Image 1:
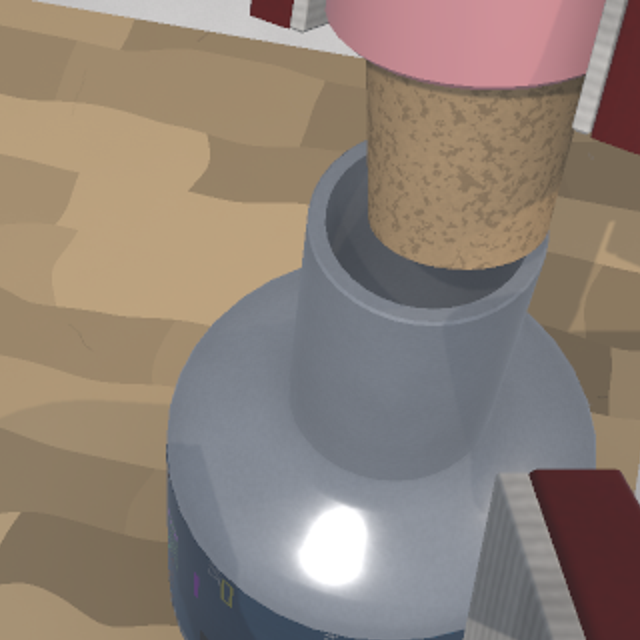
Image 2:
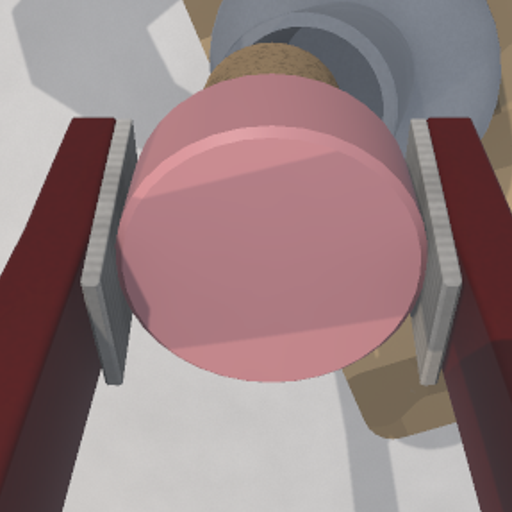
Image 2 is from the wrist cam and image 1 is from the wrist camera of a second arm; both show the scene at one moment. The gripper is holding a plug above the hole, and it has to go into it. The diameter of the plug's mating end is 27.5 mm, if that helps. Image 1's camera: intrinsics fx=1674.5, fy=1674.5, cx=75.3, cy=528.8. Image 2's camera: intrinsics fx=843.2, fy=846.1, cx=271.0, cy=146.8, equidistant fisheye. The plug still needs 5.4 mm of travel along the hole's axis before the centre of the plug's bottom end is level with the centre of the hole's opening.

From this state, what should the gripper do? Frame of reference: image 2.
Tilt the plug's back end 13° left and 15° toward the top of the picture, pivoting on its tip. Move the plug 4.3 mm right. Then slide it straight in.
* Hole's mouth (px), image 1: (427,222)
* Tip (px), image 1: (457,217)
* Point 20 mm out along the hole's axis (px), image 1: (448,130)
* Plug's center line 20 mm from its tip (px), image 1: (473,84)
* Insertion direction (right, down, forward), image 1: [0.06, 0.43, 0.90]
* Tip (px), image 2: (271,109)
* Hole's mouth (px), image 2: (302,107)
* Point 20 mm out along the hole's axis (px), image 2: (276,129)
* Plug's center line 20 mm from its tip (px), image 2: (271,166)
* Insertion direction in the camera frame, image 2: [0.23, -0.21, 0.95]
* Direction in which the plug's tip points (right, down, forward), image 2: [0.00, -0.46, 0.89]
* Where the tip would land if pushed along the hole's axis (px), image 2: (278,104)
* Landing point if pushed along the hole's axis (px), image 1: (452,240)
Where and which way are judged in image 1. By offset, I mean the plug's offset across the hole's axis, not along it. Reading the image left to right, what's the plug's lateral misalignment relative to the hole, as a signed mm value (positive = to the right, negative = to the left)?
+3.8 mm
